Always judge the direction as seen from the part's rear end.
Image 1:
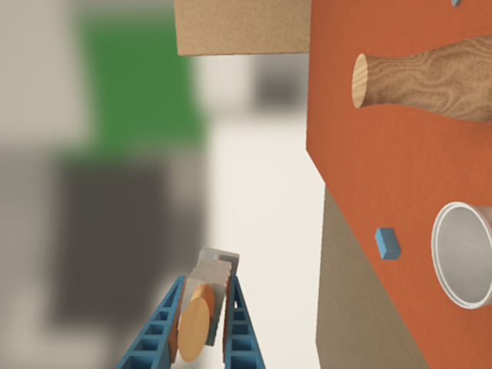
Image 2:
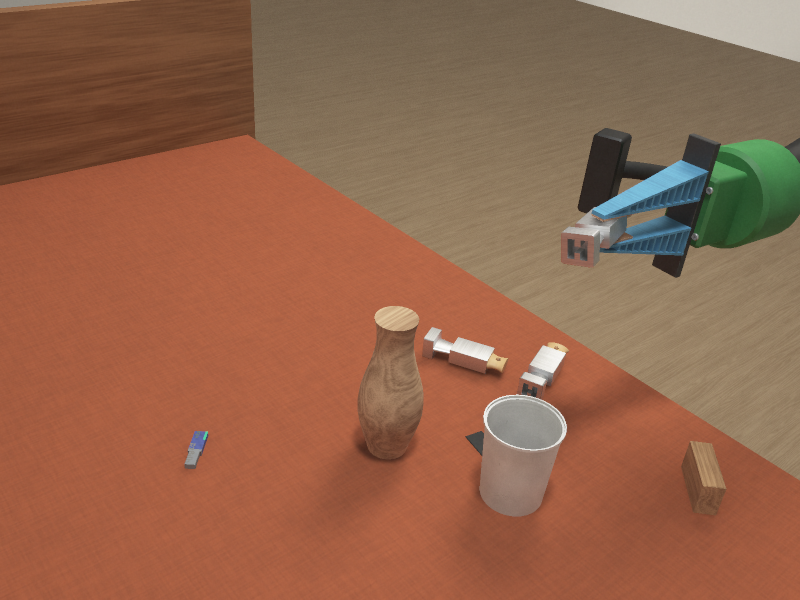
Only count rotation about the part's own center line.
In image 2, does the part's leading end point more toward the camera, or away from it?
toward

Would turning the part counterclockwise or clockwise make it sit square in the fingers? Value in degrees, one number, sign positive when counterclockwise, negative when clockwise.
11

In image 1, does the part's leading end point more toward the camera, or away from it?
away
